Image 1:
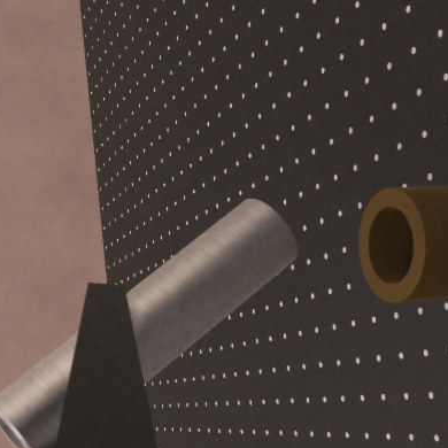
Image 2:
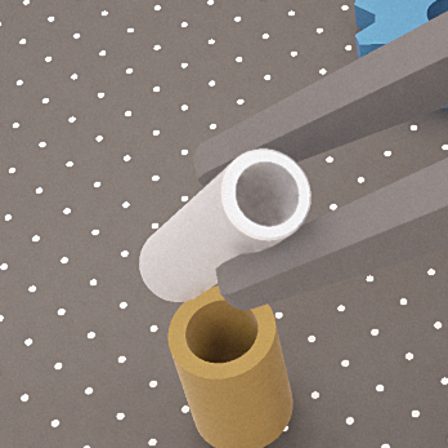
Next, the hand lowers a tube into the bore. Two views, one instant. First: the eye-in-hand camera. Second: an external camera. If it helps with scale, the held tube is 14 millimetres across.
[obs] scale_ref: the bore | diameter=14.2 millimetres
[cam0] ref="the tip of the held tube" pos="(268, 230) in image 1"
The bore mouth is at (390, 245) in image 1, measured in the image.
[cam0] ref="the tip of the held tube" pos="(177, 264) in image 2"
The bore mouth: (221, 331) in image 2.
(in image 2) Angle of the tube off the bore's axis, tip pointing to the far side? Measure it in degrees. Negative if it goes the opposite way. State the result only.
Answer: +29
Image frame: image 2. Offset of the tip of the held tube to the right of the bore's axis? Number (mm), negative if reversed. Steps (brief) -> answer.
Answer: Tip at (177, 264), bore at (221, 331)
Gap along the axis ≈ 22.7 mm
Pushed straight in, it lands at (196, 328)
Its miss has a component of 23.3 px left
Scale that way ≈ 5.2 px/mm
Offset = 23.3 / 5.2 = 4.5 mm
Answer: -4.5
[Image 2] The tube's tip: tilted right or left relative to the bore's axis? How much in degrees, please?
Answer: 16° left
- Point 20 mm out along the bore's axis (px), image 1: (291, 250)
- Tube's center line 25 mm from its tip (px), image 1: (165, 313)
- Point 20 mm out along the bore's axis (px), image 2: (205, 274)
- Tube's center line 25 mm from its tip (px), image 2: (211, 237)
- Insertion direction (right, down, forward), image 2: [0.06, 0.62, 0.78]
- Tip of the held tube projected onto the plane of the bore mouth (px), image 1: (379, 225)
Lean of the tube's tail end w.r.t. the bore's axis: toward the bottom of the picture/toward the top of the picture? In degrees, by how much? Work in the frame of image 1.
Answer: 32° down
